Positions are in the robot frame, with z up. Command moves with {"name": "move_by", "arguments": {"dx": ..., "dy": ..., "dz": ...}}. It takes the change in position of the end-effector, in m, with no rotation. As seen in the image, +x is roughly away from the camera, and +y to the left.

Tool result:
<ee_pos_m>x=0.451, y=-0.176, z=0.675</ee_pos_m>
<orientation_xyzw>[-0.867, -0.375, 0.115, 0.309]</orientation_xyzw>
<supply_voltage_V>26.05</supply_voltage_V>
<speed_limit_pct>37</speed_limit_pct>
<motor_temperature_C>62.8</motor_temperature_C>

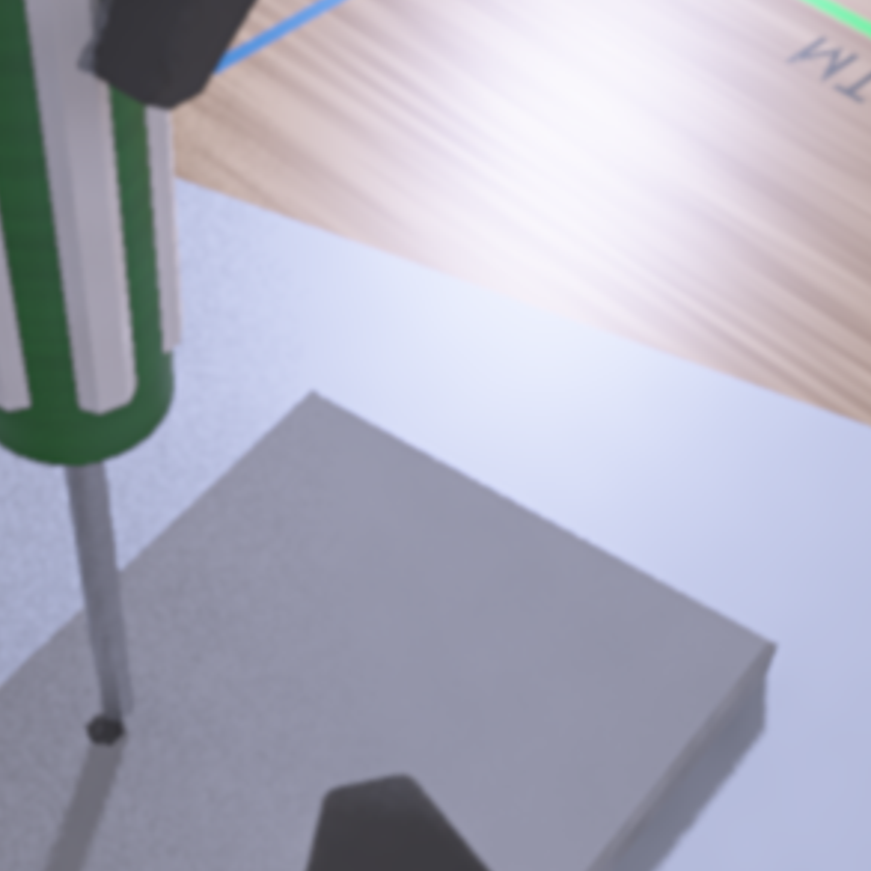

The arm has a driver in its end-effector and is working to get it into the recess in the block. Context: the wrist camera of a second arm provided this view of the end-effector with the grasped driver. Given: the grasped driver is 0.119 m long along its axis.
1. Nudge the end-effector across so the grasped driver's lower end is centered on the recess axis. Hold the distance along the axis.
{"name": "move_by", "arguments": {"dx": -0.002, "dy": 0.001, "dz": 0.000}}
